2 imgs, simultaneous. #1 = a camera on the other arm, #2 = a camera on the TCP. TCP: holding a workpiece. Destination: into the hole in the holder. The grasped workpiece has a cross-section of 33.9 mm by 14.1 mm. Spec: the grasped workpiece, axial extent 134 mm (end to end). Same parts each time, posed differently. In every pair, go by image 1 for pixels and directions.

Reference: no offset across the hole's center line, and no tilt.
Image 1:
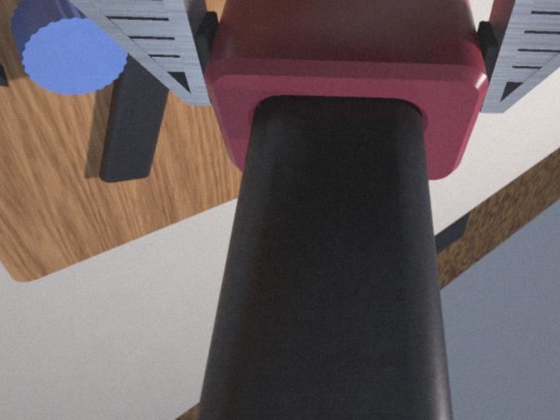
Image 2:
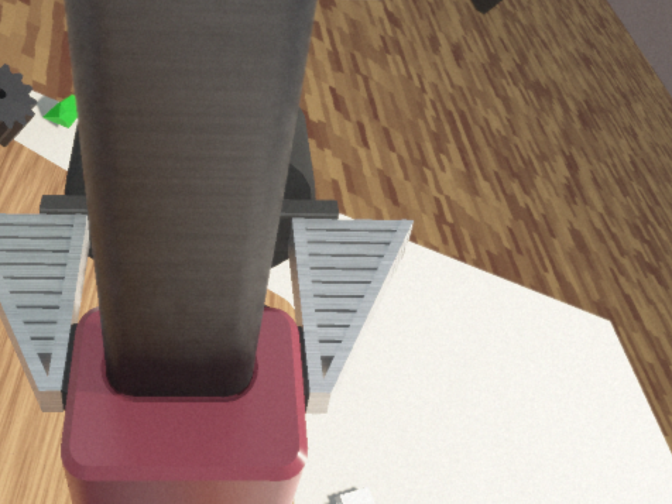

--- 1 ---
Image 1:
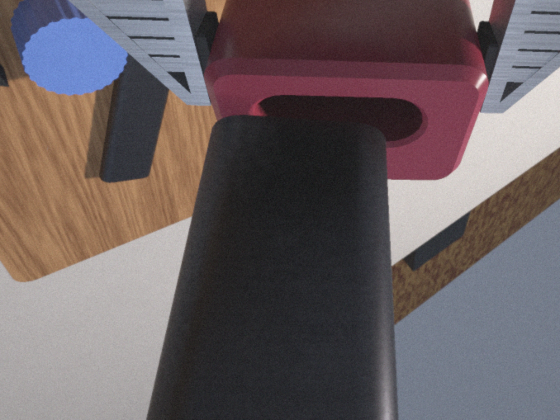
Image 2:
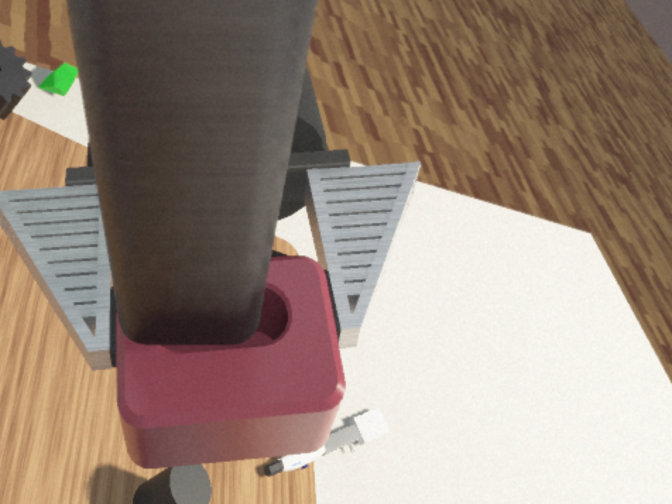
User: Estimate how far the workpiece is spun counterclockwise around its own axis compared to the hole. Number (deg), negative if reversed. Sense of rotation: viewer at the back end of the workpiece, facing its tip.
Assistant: -4.8
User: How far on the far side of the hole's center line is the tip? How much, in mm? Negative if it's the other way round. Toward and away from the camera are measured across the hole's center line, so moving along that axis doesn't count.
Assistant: 1.2
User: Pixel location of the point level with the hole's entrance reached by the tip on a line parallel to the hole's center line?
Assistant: (302, 124)

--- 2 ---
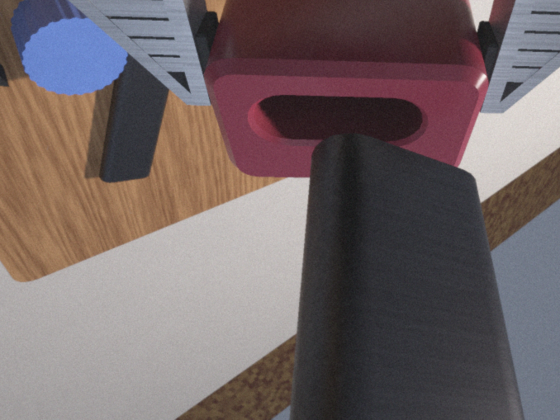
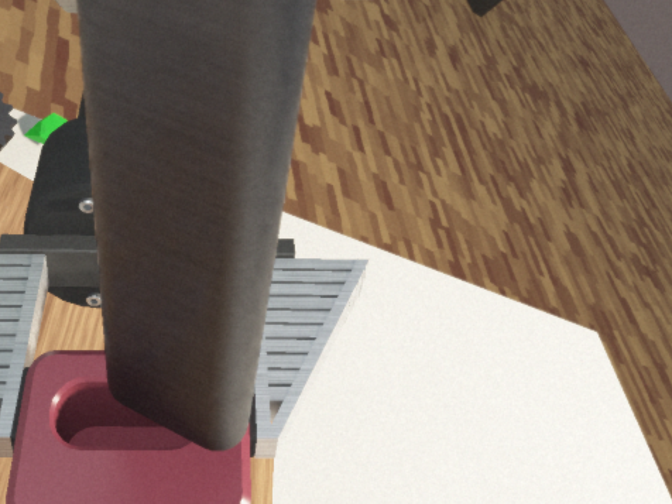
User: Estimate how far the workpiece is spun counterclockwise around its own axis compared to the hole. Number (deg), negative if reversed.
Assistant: -26.3
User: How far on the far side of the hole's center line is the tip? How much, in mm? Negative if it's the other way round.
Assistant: 1.4
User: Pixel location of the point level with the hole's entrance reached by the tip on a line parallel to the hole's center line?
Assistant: (394, 127)
